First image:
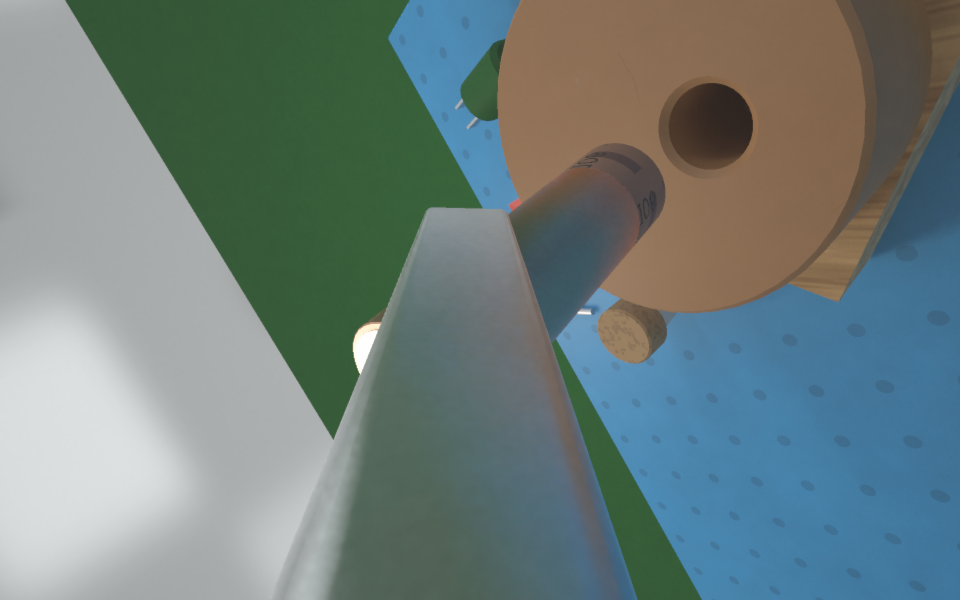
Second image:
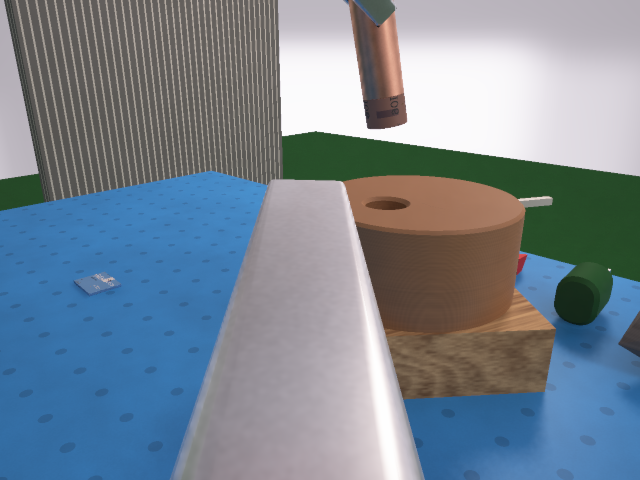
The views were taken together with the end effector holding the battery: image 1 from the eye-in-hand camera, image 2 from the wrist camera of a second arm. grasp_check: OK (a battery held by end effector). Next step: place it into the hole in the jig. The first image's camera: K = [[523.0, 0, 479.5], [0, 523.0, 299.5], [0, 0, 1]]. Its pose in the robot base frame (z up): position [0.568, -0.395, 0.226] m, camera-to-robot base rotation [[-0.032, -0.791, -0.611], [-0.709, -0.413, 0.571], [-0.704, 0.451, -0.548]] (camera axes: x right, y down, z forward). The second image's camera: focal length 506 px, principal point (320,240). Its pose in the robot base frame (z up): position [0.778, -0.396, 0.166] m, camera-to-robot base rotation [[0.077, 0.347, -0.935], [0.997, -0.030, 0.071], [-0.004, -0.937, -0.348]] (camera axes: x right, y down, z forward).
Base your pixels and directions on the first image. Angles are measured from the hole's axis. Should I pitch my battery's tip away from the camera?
No.

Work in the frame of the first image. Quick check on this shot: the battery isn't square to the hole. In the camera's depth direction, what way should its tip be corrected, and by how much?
Toward the camera, 8°

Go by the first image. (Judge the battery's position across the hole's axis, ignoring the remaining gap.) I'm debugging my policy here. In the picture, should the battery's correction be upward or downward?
Upward

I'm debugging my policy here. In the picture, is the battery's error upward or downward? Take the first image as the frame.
Downward

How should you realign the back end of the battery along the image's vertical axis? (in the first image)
Tilt it up

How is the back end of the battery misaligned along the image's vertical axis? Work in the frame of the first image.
Tilted down

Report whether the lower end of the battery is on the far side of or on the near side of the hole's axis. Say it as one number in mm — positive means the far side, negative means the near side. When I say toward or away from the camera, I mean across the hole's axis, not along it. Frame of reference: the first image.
0.7
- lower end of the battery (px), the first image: (618,189)
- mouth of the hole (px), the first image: (704,130)
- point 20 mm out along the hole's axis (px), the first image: (665,152)
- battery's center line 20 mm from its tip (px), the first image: (577,229)
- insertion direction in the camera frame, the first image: [0.70, -0.45, 0.55]
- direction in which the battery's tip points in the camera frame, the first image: [0.57, -0.52, 0.64]
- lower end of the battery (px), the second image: (387,125)
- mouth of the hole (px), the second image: (385,202)
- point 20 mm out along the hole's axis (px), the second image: (387,166)
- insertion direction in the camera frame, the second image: [0.00, 0.94, 0.35]
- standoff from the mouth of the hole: 41.1 mm
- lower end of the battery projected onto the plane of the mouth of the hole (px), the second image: (384,202)
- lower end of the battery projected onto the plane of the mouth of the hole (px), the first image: (705,137)

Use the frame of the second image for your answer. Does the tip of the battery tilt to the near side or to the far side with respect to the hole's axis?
far side

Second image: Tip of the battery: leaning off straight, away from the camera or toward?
Away
